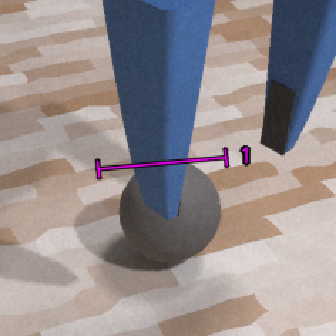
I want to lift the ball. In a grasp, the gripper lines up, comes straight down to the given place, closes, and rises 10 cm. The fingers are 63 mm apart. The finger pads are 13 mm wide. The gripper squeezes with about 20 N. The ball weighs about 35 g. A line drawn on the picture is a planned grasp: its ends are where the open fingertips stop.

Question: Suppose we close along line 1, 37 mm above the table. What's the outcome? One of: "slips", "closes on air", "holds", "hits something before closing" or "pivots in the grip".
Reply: slips
